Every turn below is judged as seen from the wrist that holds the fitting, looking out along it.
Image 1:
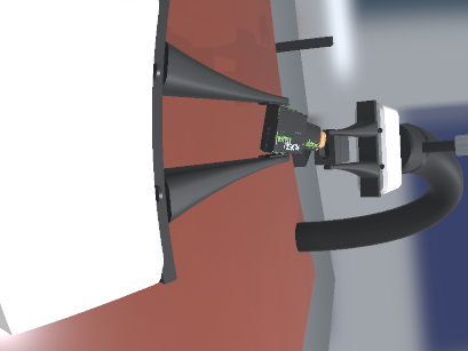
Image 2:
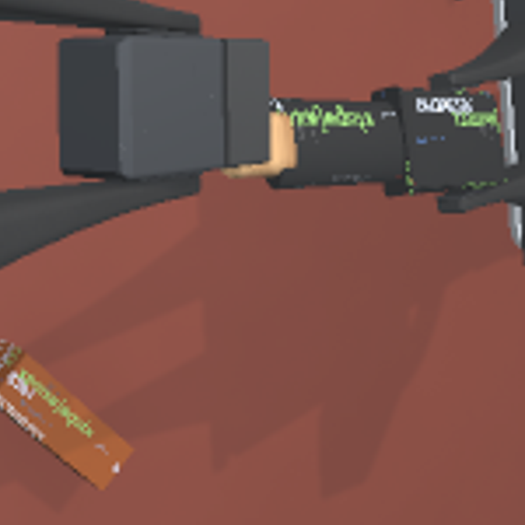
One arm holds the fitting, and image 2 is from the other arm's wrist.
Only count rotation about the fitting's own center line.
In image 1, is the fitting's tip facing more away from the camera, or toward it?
Away

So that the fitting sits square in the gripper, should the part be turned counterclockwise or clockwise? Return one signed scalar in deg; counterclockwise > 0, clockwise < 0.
8.3

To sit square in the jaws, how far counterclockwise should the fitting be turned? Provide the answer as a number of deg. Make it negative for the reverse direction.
8.3
